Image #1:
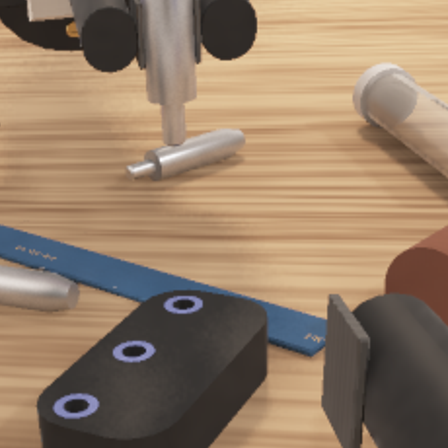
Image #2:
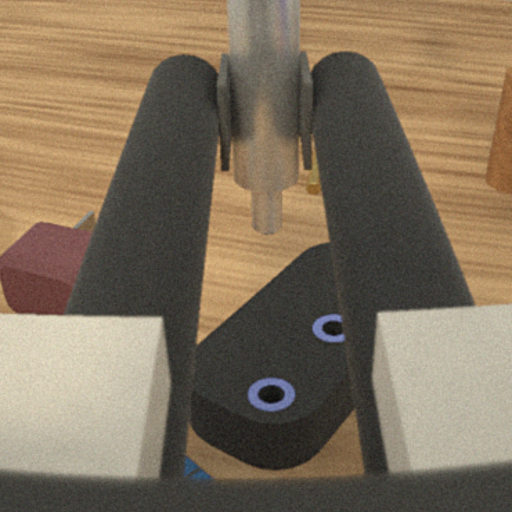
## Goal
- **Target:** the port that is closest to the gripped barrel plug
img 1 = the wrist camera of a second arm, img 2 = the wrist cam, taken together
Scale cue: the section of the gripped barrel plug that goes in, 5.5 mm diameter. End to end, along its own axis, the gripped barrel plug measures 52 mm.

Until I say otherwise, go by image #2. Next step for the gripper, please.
It's lined up and straight, so slide it straight in.
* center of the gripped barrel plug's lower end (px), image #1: [174, 144]
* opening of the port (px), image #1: [183, 304]
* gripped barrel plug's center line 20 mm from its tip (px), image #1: [169, 58]
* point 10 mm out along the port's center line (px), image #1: [181, 268]
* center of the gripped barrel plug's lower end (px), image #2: [267, 229]
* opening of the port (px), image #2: [271, 394]
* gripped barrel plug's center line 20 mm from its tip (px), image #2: [265, 129]
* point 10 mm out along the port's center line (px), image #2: [270, 360]
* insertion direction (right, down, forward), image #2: [0.01, 0.92, 0.40]
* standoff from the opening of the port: 42.2 mm
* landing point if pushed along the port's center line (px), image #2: [271, 394]
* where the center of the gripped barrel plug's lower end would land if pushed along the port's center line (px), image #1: [183, 304]
